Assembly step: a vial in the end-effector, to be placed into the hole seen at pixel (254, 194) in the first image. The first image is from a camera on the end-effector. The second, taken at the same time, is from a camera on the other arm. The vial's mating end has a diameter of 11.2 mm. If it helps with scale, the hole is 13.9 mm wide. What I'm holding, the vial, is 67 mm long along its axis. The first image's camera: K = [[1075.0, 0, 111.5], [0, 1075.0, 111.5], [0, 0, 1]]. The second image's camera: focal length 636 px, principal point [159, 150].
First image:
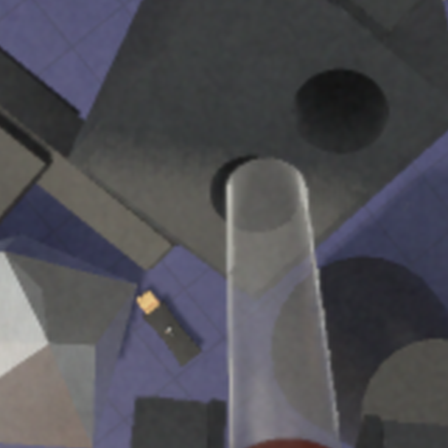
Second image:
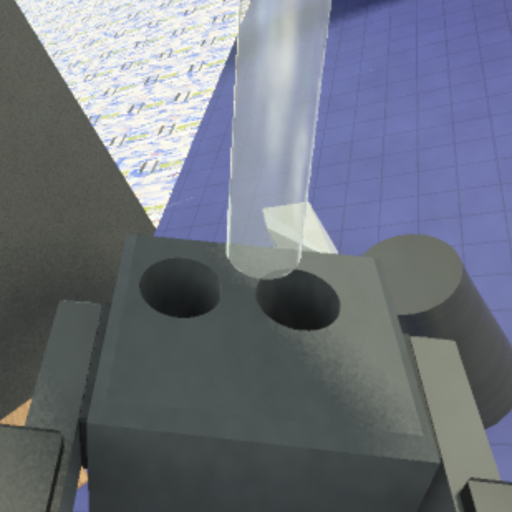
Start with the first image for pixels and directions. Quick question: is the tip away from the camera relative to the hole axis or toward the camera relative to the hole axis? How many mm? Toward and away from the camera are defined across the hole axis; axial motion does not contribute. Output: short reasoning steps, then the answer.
The first image: tip at [265, 188], hole at [254, 194]
The second image: tip at [262, 258], hole at [297, 298]
Let g be the gap along the axis, d the offset away from the first image's camera, and s the offset to the right in the first image
s ≈ 1.5 mm
In the first image it looks -1.1 mm out along the axis: 0.52 g + 0.85 d - 0.01 s = -1.1
In the second image it looks -6.4 mm across the axis (right is positive): 0.68 d - 0.74 s = -6.4
Solving: g = 10.6 mm, d = -7.8 mm
Answer: 7.8 mm toward

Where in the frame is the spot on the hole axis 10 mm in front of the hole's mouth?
[249, 230]

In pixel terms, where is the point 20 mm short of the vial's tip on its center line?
[272, 271]

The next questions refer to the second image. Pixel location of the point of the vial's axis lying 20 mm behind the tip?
[272, 140]

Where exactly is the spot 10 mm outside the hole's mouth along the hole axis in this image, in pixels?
[308, 252]

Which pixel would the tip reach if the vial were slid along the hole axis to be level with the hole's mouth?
[253, 307]

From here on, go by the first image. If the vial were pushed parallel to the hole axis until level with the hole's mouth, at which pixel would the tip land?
[270, 152]
